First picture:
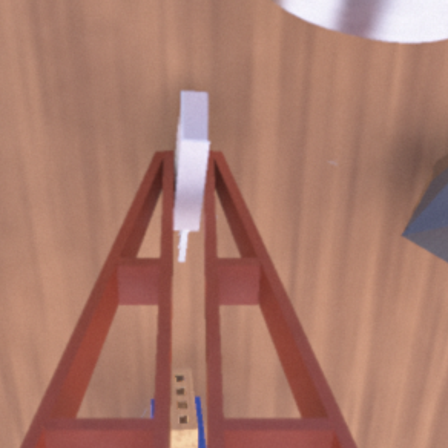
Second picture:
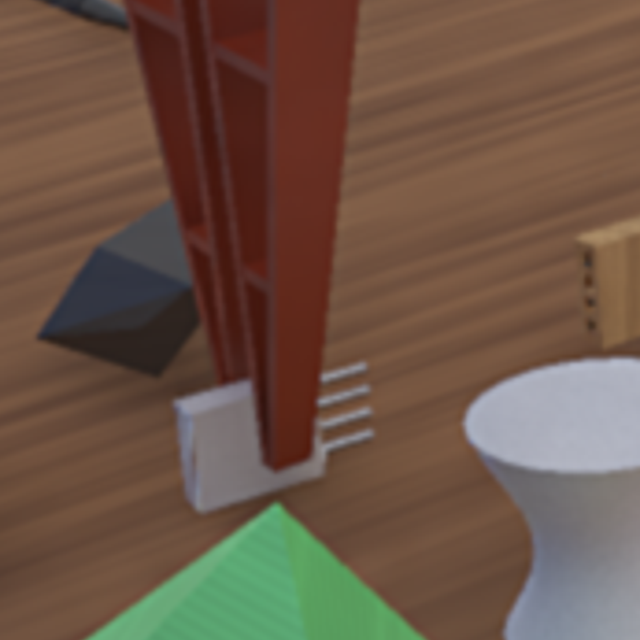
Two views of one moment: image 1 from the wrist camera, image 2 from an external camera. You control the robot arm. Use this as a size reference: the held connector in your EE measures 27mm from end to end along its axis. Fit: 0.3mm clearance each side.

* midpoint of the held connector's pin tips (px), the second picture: (369, 402)
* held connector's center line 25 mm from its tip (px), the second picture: (204, 452)
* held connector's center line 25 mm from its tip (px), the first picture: (193, 127)
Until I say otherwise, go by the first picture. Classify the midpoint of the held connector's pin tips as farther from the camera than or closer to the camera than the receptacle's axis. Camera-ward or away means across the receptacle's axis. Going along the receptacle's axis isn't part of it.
farther
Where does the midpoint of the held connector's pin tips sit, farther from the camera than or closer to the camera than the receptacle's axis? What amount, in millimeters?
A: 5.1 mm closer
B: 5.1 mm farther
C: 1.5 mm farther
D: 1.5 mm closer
B
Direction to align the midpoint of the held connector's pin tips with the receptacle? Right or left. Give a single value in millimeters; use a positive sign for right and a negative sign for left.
0.5
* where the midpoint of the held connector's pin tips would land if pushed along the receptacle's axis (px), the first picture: (179, 378)
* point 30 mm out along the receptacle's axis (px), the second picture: (413, 352)
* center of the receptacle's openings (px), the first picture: (181, 397)
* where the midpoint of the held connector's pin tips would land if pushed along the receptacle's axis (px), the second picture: (591, 326)
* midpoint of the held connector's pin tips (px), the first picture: (181, 240)
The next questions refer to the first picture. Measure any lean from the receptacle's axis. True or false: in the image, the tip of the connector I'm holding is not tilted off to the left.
False
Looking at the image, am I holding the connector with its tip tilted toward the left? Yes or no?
Yes
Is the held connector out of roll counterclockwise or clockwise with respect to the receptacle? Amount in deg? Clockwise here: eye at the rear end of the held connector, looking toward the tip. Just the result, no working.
clockwise, 5°
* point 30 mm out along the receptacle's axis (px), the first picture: (183, 291)
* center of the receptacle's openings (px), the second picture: (589, 293)
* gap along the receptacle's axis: 37.9 mm
